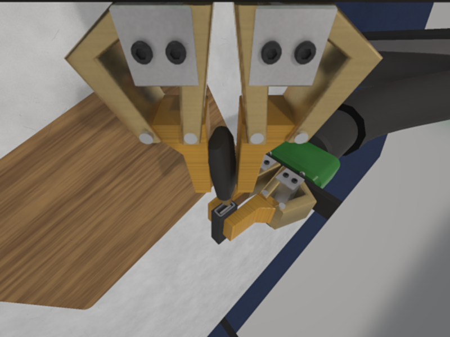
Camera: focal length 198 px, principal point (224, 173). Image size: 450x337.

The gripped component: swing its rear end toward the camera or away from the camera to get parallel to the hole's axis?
away

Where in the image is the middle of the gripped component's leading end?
(229, 196)

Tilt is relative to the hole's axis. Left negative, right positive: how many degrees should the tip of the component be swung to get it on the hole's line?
-8°

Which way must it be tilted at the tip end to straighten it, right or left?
left

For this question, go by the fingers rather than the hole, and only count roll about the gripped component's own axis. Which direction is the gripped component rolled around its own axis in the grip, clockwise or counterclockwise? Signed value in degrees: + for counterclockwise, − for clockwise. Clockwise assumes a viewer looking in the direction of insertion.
-21

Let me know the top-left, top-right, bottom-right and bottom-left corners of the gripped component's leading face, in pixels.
(229, 187), (235, 189), (229, 206), (222, 204)

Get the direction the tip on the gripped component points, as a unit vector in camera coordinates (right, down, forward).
[0.11, 0.57, 0.82]

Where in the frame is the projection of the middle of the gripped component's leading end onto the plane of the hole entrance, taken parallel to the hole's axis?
(227, 209)

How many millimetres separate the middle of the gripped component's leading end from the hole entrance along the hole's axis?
14.3 mm

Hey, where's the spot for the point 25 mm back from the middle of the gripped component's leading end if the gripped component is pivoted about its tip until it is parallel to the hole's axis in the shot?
(232, 168)

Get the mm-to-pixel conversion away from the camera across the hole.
1.3

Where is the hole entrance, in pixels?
(224, 207)

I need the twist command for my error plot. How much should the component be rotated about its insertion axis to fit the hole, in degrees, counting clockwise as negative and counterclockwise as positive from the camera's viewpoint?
-26°

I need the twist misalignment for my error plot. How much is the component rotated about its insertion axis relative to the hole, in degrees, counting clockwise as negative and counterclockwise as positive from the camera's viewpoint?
26°
